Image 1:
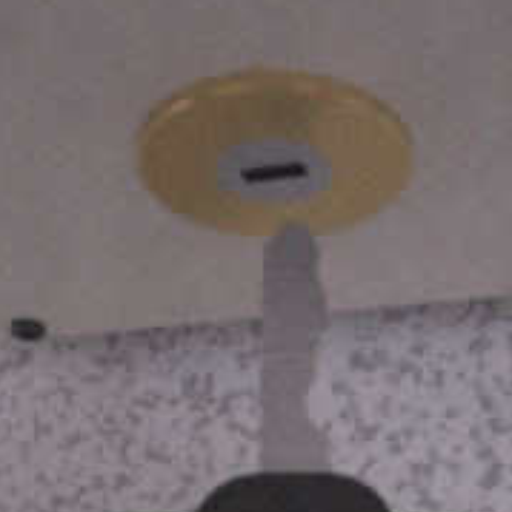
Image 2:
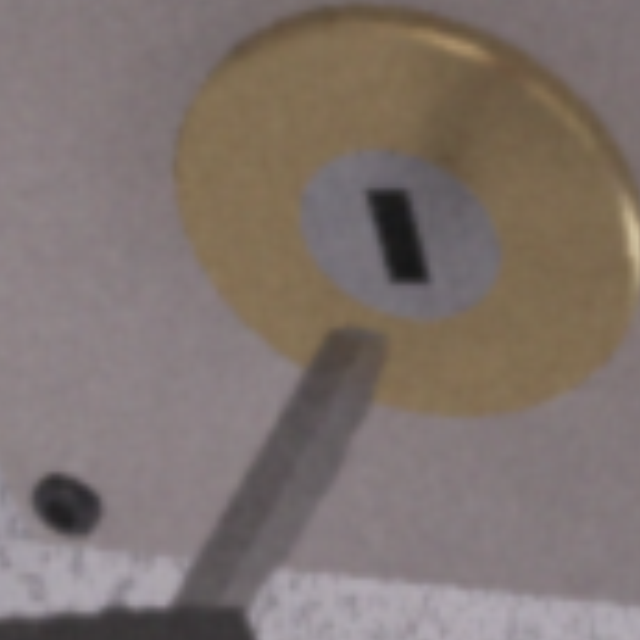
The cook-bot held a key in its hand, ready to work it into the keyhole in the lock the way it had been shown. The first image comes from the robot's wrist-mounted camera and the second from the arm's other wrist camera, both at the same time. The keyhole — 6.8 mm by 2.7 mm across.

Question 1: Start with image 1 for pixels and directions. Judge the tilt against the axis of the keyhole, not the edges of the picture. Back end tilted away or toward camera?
away
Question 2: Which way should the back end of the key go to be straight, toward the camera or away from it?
Toward the camera, by 2°.
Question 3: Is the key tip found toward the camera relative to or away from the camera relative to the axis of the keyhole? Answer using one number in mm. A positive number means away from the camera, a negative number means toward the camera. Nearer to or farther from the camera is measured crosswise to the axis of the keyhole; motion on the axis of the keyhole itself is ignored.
-0.4
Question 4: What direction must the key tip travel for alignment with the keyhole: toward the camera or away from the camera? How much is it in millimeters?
Away, 0.4 mm
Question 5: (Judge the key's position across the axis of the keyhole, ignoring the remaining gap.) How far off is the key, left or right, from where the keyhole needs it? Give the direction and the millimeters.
2.3 mm right
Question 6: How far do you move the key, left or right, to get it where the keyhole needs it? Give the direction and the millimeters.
2.3 mm left
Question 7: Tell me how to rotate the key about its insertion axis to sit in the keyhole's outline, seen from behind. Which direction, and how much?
Counterclockwise, 12 degrees
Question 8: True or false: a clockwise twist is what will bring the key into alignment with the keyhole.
False
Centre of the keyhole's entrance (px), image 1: (274, 172)
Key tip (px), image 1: (295, 227)
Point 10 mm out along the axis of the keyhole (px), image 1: (272, 256)
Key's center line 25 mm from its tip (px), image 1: (294, 470)
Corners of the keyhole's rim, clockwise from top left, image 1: (239, 169), (302, 161), (308, 175), (246, 183)
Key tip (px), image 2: (368, 342)
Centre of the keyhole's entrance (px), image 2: (398, 237)
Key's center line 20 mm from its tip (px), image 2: (224, 599)
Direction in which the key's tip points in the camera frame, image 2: [0.48, -0.68, 0.55]
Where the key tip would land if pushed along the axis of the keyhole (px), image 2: (404, 268)
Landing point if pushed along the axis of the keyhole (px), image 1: (296, 170)
